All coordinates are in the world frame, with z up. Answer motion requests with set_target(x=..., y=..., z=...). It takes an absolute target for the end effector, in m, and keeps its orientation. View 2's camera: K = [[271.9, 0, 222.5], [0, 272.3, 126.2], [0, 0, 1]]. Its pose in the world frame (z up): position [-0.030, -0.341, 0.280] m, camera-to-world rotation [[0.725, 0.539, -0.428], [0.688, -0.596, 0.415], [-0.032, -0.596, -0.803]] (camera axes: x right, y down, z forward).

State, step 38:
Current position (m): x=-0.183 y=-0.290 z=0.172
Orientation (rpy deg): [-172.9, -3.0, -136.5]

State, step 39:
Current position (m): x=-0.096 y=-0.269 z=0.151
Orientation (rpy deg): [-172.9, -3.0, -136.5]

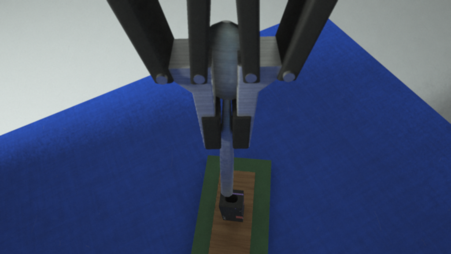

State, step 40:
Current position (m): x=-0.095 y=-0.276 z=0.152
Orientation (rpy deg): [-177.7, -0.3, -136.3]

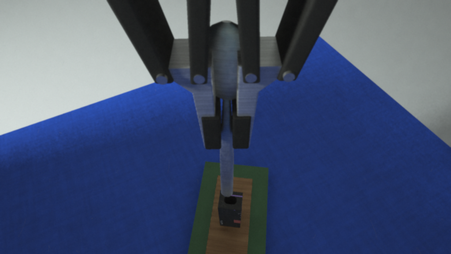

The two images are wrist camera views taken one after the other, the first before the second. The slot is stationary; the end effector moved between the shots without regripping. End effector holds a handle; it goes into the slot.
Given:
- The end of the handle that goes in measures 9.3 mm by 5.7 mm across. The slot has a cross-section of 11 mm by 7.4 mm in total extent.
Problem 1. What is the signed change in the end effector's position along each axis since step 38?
x=0.088 y=0.014 z=-0.020
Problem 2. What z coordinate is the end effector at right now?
0.152
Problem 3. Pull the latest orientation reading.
[-177.7, -0.3, -136.3]
